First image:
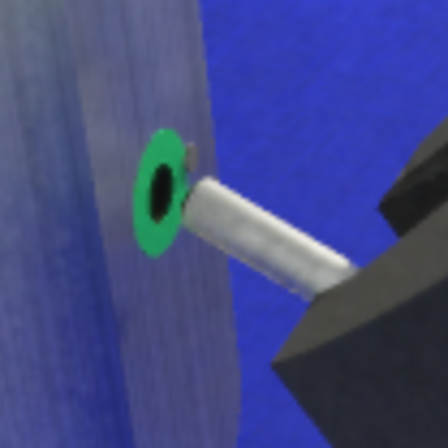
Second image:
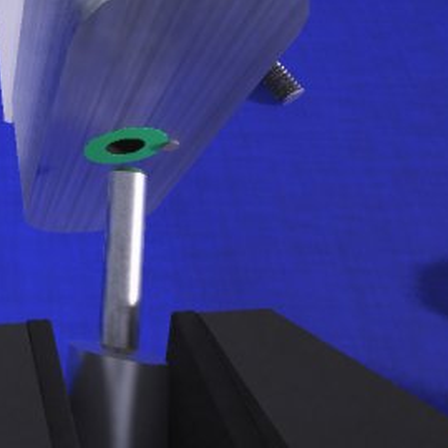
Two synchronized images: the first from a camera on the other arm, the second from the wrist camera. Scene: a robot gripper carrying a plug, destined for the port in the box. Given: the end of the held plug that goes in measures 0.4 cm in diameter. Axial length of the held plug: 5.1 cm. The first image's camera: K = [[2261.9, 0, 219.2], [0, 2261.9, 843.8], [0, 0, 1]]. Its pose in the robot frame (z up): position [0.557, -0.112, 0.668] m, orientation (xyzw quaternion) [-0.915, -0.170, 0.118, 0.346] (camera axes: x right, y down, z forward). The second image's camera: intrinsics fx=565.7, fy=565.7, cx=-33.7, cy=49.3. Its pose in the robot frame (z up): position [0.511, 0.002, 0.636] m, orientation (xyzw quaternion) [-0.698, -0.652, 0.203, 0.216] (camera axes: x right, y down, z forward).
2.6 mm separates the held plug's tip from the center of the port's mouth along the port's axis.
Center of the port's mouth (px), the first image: x=160, y=193
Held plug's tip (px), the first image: x=191, y=199
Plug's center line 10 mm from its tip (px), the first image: x=300, y=264
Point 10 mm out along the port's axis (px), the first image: x=283, y=212
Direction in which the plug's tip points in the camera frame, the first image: [-0.80, -0.55, 0.24]
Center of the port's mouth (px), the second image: x=124, y=146
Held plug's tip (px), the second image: x=128, y=168
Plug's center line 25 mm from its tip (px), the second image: x=113, y=432
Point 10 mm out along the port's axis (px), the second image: x=145, y=236
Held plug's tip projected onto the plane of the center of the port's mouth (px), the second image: x=123, y=146
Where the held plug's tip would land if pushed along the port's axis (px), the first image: x=159, y=194

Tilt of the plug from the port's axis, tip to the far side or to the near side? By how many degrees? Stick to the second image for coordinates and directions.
Near side, 11.7 degrees

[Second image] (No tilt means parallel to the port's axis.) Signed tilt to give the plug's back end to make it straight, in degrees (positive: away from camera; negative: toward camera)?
-11.7°

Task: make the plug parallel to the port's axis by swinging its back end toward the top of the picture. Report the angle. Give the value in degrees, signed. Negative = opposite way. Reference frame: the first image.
19.6
